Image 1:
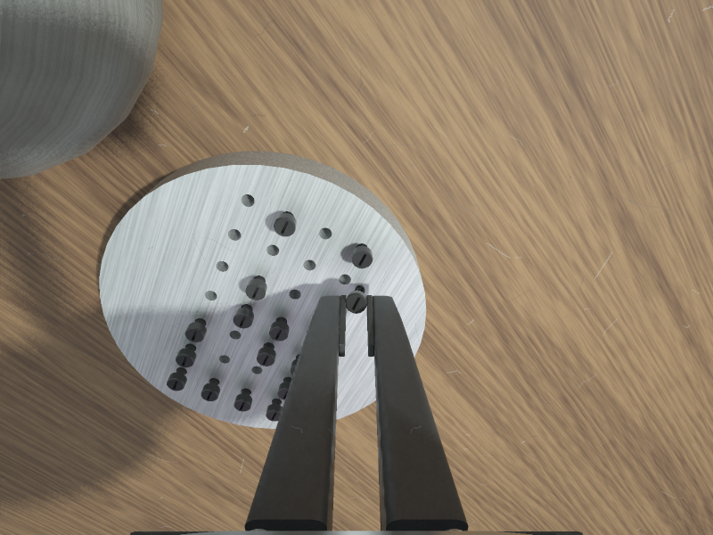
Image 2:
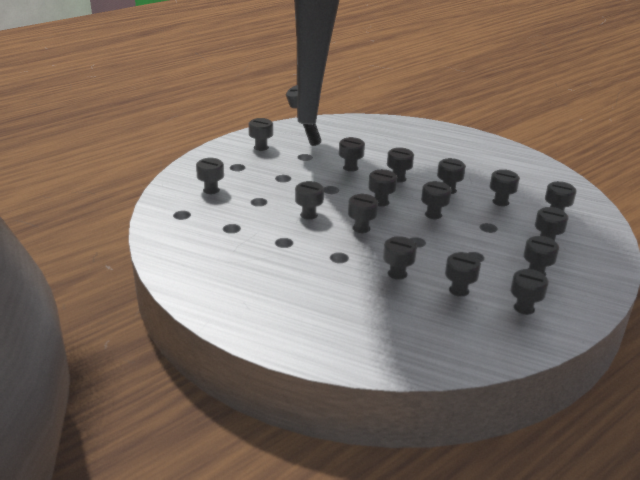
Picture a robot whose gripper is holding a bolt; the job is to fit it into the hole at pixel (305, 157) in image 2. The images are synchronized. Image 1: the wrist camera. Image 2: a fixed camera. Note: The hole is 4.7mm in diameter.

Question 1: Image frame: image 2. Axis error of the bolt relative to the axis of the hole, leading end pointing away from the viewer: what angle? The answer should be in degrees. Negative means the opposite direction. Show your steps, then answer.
Leading end at (315, 142)
10 mm back along its center line: (306, 115)
If it were straight, that would be at (316, 112)
The difference has a component of 1.4 px toward the viewer
At about 1.35 px/mm, that's 1.4 / 1.35 = 1.0 mm
Its rear end leans asin(1.0 / 10) = 6° that way, so its leading end points away from the viewer
Final answer: 6

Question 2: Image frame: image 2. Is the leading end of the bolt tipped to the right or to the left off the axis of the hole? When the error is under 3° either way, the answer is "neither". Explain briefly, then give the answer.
Leading end at (315, 142)
10 mm back along its center line: (306, 115)
If it were straight, that would be at (316, 112)
The difference has a component of 10.3 px to the left
At about 3.31 px/mm, that's 10.3 / 3.31 = 3.1 mm
Its rear end leans asin(3.1 / 10) = 18° that way, so its leading end points to the right
Final answer: right

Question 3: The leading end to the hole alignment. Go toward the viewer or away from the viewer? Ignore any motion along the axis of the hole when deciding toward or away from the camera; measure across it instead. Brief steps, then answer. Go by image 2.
Image 2: leading end at (315, 142), hole at (305, 157)
Image 1: leading end at (360, 289), hole at (344, 279)
Let g be the gap along the axis, d the offset away from image 2's camera, and s the offset to the right in image 2
s ≈ 3.2 mm
In image 2 it looks 4.6 mm out along the axis: 0.89 g + 0.45 d = 4.6
In image 1 it looks 6.0 mm across the axis (right is positive): 1.0 d = 6.0
Solving: g = 2.1 mm, d = 6.0 mm
Final answer: toward
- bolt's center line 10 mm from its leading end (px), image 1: (358, 296)
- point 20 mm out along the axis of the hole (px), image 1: (344, 309)
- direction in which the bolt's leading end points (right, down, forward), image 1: [0.08, -0.21, 0.97]
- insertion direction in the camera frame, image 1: [-0.01, -0.51, 0.86]
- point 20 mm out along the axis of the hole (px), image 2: (306, 95)
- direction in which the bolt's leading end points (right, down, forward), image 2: [0.28, 0.74, 0.61]
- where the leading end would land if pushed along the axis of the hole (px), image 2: (315, 148)
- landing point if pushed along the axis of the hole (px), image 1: (359, 286)
